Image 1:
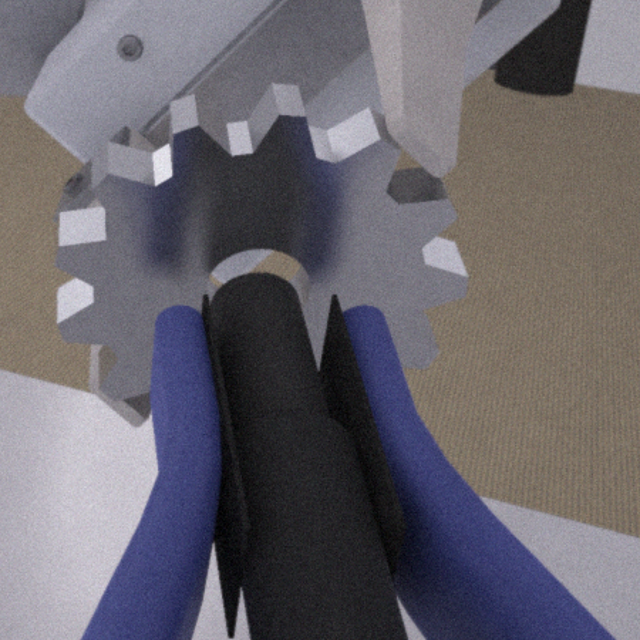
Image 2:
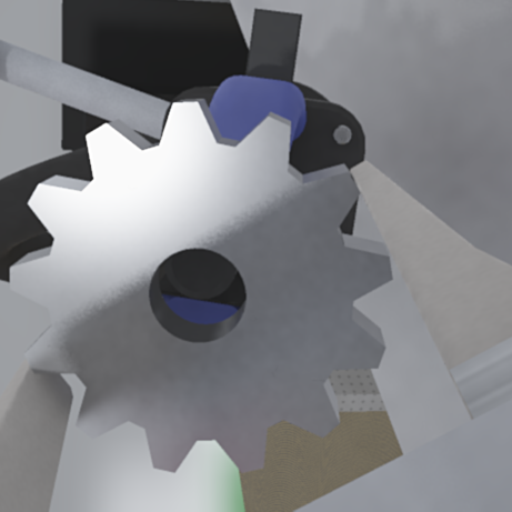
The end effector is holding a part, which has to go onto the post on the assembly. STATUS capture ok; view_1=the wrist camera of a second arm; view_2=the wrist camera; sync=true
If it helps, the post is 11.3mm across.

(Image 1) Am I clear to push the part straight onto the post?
Not yet. Swing the part's tail end 2° closer to the camera, pivoting on its leading end. Move the part 1 mm left and 2 mm closer to the camera. Then guide it straight on.
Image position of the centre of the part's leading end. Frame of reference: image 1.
(257, 291)
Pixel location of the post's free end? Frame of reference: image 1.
(252, 299)
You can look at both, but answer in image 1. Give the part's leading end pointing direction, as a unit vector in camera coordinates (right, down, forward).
[-0.04, 0.54, -0.84]
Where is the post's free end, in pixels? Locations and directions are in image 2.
(198, 265)
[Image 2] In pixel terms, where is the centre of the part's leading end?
(204, 279)
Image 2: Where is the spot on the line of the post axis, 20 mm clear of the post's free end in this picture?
(174, 300)
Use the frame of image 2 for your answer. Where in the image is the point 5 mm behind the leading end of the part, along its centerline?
(199, 290)
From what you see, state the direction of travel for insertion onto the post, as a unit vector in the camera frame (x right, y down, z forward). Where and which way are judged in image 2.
[0.12, -0.10, 0.99]
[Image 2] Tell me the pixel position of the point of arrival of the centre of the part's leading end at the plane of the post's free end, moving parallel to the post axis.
(207, 274)
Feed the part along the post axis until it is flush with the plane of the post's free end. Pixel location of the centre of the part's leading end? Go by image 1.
(261, 308)
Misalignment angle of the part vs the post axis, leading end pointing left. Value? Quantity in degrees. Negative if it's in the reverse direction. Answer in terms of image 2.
1
